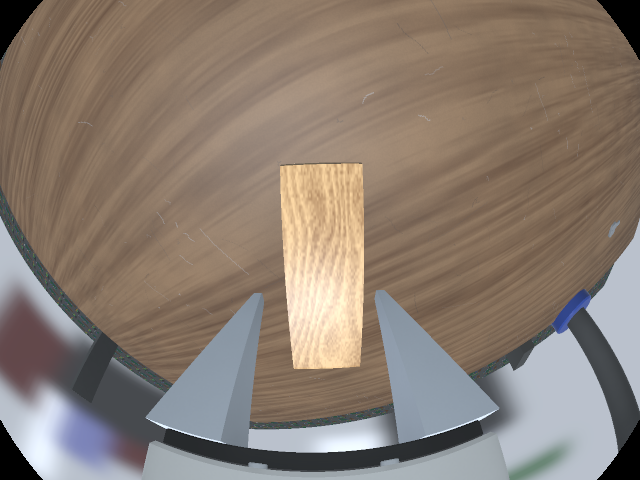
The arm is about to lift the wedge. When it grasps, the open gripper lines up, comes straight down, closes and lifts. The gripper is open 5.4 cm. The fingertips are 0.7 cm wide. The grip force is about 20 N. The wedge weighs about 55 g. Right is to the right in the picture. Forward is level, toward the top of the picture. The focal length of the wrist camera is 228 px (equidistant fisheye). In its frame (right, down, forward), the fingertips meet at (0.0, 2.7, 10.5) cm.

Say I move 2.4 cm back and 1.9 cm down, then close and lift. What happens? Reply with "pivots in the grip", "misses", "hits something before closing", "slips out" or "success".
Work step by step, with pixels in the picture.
Open fingertips: (274, 302) and (363, 300)
Their height above the table: 1.1 cm
Way in: clear.
The fingers overlap it by 2.9 cm from their tips.
Width at the pads: 3.7 cm
Once gripped, the pads press on it head-on.
Weight: about 55 g
Center of mass: (324, 289), 1.5 cm horizontally from the middle of where it's gripped
The pads can hold that.
Answer: success

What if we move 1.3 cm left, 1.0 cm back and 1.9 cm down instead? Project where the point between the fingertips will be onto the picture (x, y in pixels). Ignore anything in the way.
(296, 284)

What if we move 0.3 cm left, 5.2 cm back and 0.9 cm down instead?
(315, 340)

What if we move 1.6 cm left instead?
(286, 296)

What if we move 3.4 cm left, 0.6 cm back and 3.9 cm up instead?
(235, 372)

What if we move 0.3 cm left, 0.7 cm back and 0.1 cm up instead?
(313, 308)
